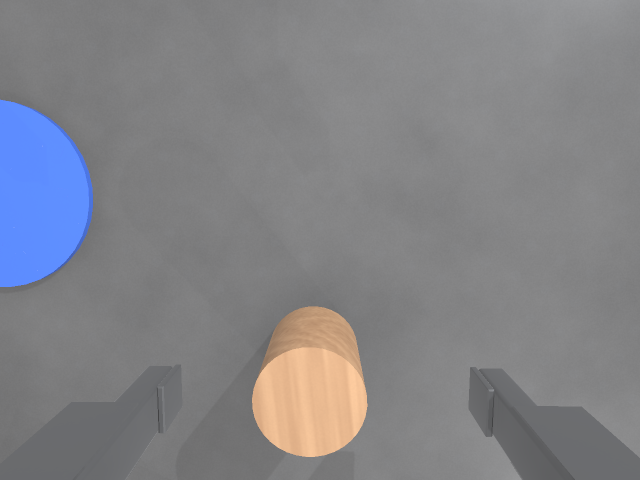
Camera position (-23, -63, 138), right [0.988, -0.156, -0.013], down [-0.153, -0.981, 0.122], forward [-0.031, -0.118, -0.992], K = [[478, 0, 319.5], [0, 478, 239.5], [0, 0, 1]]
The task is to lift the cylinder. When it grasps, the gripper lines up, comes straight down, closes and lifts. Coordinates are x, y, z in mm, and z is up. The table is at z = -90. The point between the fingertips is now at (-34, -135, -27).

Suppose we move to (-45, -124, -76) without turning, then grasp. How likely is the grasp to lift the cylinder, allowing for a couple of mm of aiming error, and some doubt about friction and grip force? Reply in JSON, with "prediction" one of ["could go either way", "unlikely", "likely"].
{"prediction": "could go either way"}

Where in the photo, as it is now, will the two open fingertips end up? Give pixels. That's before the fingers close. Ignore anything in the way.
(185, 321) and (411, 322)

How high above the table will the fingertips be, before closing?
14 mm

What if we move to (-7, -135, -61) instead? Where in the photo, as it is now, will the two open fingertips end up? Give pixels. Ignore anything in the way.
(266, 343) and (508, 345)

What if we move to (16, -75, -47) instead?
(294, 198) and (565, 199)
